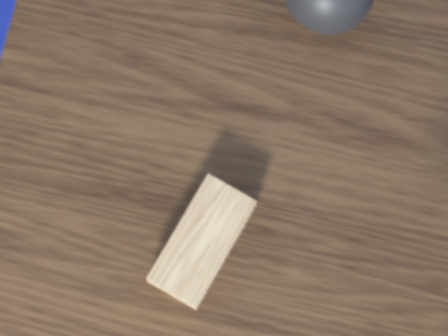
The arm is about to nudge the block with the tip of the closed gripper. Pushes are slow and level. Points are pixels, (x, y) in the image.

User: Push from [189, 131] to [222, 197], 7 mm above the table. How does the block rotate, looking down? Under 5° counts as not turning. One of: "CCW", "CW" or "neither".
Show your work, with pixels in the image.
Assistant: In the image, it goes mostly down.
The center of mass is at [202, 241].
The push's line passes right of the center of mass.
Pushing down, right of the center of mass, turns it clockwise.
Answer: CW
